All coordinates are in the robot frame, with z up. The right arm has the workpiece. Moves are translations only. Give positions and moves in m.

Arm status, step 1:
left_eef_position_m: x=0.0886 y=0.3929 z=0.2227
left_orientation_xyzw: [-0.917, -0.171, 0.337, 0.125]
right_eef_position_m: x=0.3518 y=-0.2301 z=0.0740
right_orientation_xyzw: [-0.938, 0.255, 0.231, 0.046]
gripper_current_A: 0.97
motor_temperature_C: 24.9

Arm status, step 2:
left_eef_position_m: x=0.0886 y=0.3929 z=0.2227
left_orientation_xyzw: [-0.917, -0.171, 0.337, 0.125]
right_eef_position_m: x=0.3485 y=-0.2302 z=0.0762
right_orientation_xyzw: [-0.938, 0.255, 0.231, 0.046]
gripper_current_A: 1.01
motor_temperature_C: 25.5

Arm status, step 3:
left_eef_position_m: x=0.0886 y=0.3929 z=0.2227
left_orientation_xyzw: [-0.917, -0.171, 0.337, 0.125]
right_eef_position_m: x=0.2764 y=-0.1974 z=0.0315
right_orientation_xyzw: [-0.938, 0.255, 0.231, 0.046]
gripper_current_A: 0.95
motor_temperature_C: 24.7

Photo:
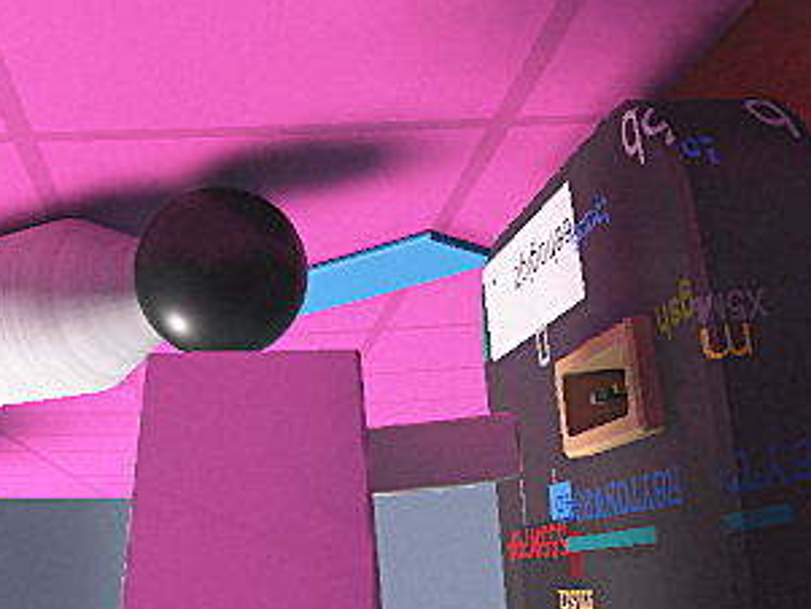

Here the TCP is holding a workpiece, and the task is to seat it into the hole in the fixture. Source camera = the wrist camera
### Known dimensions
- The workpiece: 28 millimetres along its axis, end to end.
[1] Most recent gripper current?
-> 0.95 A
